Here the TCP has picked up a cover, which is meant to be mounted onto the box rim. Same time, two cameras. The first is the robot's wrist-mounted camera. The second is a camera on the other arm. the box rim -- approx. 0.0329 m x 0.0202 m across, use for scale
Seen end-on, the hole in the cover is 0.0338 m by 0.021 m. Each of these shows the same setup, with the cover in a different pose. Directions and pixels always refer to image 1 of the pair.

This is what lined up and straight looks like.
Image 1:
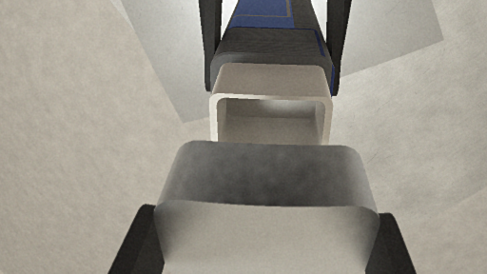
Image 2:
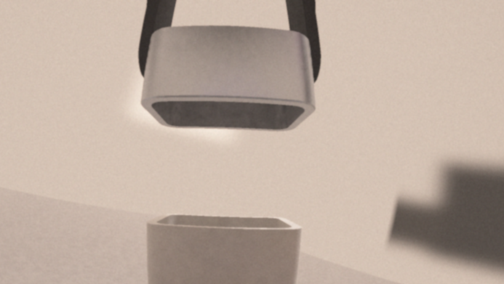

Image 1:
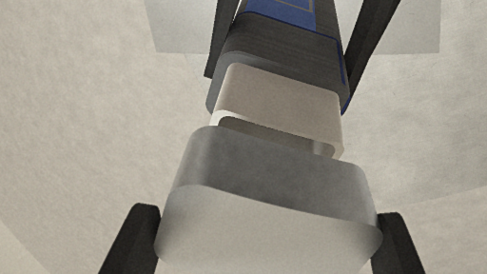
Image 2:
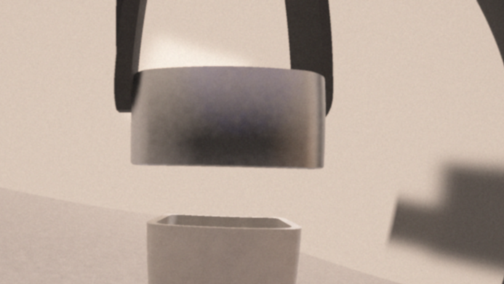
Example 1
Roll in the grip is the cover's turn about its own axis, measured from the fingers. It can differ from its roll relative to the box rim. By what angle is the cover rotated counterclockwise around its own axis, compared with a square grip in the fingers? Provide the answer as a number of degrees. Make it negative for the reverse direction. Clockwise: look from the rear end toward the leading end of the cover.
-18
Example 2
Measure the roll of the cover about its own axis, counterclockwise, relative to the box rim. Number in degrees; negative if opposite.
-1
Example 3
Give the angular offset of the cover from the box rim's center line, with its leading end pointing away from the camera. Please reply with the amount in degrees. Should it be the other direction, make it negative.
9
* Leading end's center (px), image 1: (267, 190)

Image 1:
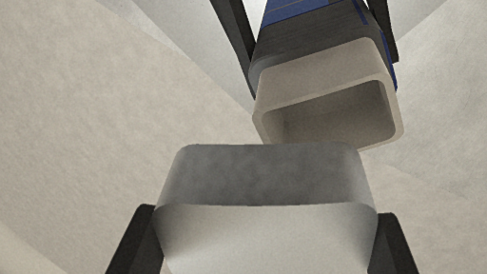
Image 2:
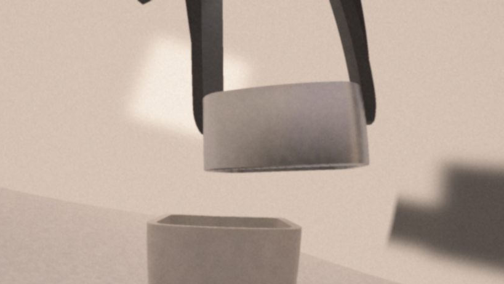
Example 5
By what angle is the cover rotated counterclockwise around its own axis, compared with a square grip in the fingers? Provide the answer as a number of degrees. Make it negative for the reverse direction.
4
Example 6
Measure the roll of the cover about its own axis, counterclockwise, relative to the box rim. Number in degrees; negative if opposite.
-18
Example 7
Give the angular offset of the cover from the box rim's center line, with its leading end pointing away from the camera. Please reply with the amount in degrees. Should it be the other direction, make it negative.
3
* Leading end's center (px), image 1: (268, 190)

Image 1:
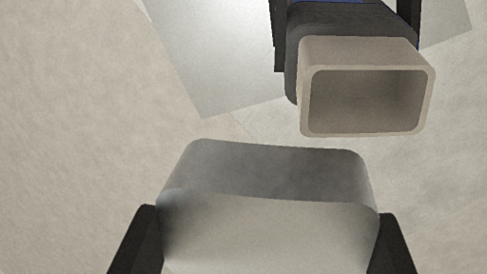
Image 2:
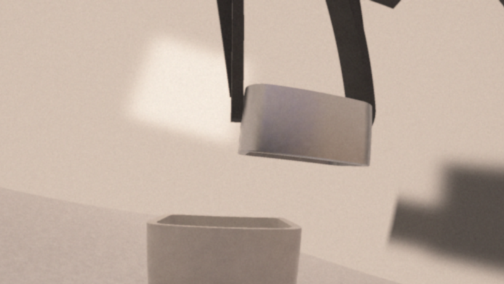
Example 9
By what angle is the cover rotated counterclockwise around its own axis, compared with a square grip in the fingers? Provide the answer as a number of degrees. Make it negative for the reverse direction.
-1
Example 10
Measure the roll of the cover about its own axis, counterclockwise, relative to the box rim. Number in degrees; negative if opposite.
-1
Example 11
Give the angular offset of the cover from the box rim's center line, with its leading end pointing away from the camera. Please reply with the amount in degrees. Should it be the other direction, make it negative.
6
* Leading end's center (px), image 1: (271, 193)
